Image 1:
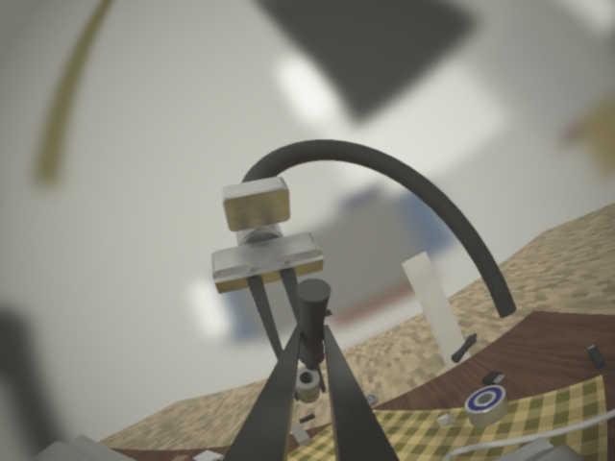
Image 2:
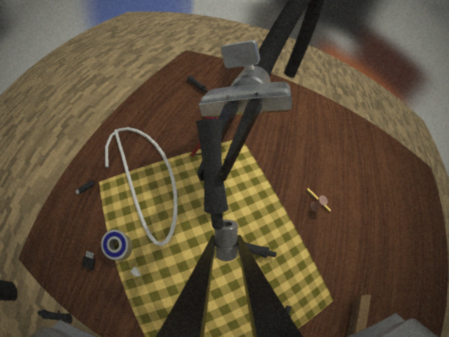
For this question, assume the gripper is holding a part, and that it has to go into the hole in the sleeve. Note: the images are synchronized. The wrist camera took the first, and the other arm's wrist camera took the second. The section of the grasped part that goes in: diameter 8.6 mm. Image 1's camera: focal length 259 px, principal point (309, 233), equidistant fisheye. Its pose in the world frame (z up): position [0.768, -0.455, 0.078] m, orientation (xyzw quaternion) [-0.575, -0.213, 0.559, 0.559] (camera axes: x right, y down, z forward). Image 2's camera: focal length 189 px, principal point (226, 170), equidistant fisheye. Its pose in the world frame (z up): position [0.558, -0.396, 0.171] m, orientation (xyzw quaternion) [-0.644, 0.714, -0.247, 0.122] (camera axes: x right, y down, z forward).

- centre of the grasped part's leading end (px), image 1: (311, 366)
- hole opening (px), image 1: (306, 377)
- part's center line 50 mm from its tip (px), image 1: (312, 321)
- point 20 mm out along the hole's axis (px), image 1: (305, 363)
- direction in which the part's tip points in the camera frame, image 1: [-0.01, 0.86, 0.51]
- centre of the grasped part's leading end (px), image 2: (217, 227)
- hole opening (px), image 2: (225, 223)
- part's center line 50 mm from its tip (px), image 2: (211, 157)
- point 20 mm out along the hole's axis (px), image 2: (225, 199)
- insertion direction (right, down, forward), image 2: [0.02, 0.99, 0.16]
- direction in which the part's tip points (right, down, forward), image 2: [0.07, 0.98, 0.16]
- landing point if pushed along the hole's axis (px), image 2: (217, 228)
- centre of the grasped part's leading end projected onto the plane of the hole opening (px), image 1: (311, 366)
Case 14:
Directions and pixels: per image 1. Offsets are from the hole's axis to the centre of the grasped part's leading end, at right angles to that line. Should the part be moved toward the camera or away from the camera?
toward the camera
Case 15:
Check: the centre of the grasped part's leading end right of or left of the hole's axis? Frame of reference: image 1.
right
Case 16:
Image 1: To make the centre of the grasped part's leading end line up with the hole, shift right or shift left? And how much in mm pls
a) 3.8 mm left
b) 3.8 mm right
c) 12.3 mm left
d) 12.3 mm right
a
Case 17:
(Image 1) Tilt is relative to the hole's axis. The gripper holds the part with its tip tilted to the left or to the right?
The tip is tilted to the left.
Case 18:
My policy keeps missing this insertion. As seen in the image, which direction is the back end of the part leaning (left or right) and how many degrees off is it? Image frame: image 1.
Right, 3 degrees
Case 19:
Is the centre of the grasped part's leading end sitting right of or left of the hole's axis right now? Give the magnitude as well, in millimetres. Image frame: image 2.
left, 6.0 mm
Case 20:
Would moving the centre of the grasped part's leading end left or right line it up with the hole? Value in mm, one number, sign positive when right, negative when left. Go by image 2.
+6.0
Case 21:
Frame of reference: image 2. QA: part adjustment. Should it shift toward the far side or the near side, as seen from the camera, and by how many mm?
Far side, 7.4 mm
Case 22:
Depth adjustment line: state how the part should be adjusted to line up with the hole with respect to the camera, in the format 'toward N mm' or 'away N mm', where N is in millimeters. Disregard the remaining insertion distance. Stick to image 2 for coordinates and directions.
away 7.4 mm
